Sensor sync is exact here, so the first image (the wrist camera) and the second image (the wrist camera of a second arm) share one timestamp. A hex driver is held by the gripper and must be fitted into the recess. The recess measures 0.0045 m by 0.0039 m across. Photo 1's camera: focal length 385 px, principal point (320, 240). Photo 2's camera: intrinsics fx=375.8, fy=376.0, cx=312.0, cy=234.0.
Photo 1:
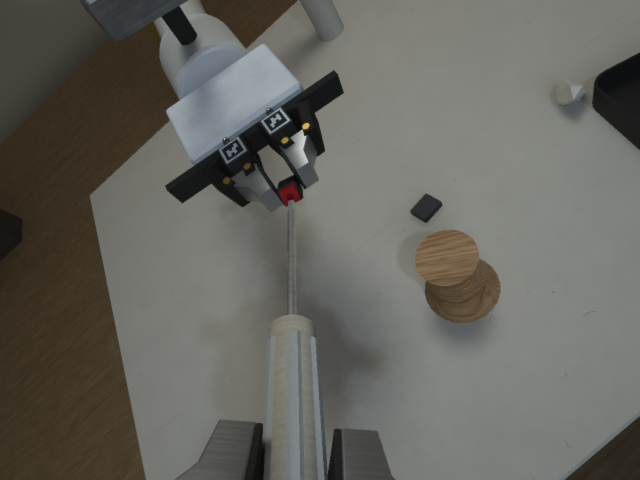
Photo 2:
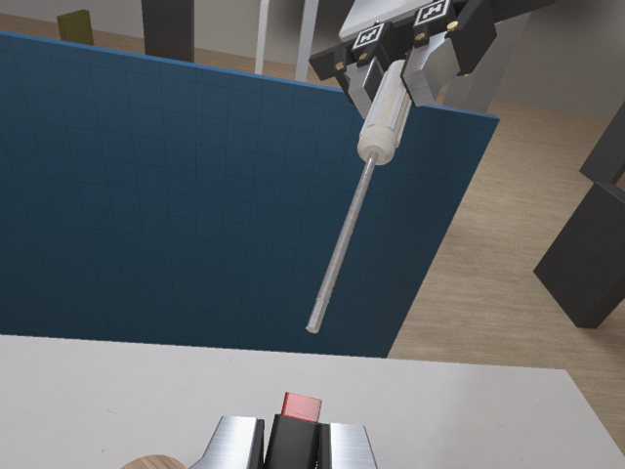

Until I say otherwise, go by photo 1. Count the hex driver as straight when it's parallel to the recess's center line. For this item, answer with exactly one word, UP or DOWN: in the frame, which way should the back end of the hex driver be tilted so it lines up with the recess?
UP

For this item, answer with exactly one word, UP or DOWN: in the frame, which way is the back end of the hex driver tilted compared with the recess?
DOWN

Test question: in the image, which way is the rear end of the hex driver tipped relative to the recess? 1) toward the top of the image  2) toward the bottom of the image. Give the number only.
2

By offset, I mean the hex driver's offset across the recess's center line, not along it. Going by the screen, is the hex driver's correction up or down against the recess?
The correction is down on the screen.

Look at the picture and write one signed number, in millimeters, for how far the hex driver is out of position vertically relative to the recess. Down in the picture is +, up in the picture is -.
-1.3 mm

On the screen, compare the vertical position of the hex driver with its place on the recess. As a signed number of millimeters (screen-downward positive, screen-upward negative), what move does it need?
+1.3 mm

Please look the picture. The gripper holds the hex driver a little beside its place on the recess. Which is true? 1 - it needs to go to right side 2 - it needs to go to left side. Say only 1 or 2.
2

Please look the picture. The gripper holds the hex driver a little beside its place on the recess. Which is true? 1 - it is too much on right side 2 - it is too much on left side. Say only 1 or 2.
1
